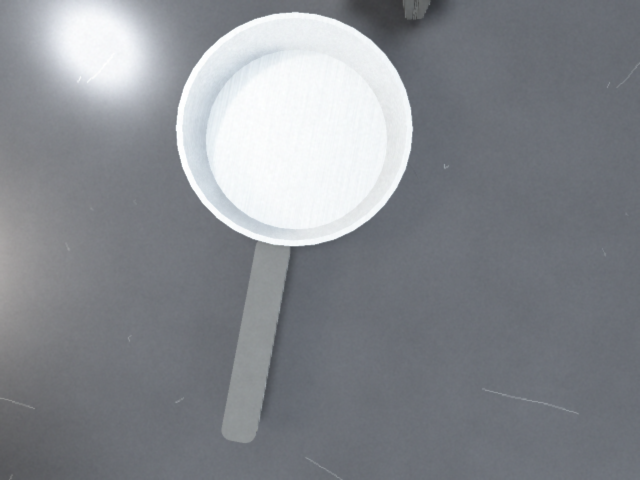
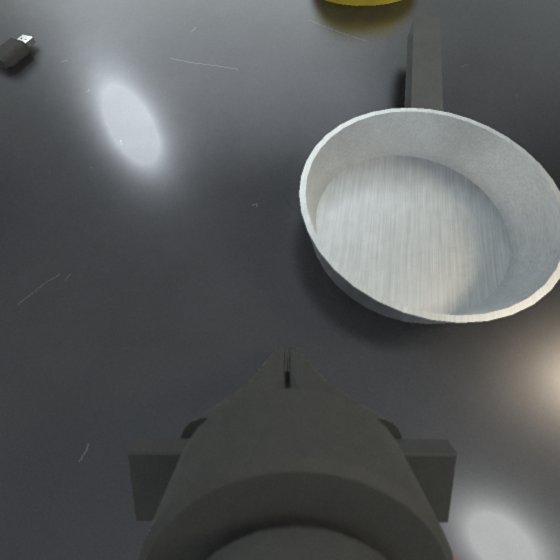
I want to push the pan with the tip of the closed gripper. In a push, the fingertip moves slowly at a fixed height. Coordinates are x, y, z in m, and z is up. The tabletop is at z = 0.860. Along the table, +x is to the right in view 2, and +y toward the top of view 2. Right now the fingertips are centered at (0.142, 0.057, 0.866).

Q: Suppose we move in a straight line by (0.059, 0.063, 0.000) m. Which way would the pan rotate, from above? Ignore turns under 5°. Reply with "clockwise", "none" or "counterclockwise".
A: none
